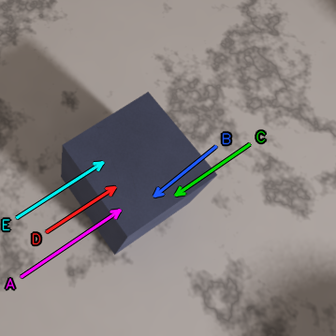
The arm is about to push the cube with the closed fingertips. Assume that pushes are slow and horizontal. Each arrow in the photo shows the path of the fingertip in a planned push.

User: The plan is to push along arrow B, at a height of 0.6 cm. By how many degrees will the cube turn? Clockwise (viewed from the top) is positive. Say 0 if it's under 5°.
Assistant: 34
